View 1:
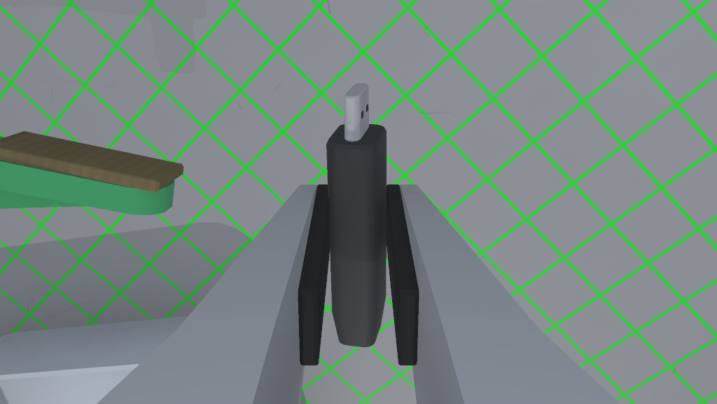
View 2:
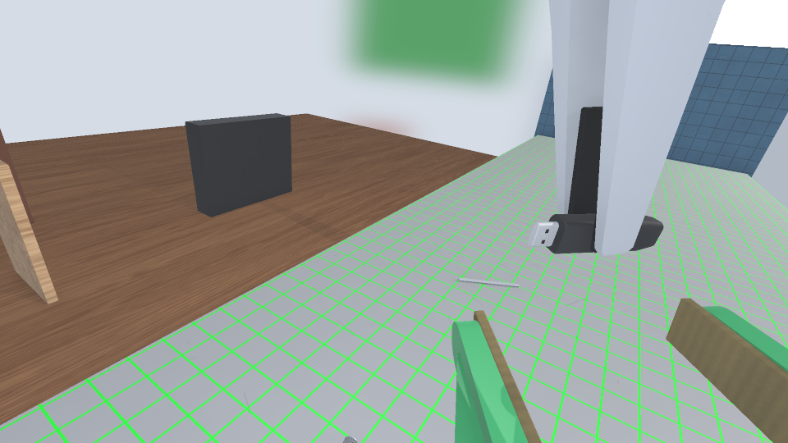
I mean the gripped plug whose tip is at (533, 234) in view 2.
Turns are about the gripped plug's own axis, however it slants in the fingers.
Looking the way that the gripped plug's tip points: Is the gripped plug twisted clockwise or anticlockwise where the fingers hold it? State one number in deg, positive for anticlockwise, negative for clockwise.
12.6

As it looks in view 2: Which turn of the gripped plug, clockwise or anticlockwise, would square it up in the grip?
Anticlockwise
